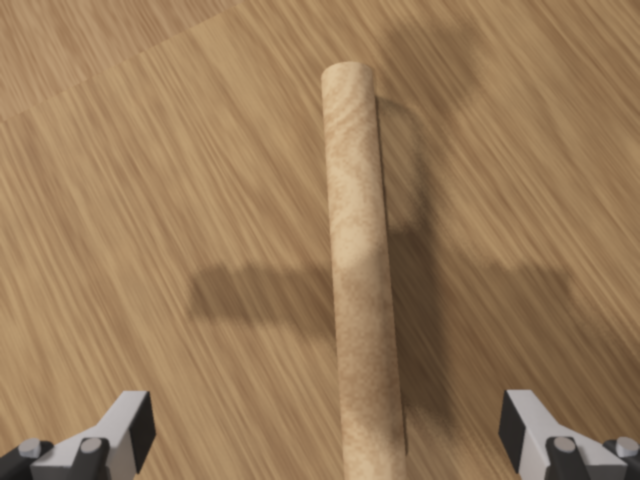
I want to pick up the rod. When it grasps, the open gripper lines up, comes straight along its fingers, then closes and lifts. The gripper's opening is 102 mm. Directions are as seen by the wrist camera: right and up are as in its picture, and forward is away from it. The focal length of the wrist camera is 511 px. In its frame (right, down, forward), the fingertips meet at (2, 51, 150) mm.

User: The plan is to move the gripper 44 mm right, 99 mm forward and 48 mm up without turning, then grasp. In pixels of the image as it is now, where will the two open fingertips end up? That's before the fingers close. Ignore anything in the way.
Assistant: (309, 246) and (519, 245)

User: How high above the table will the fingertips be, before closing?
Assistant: 9 mm

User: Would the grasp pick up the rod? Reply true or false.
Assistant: true
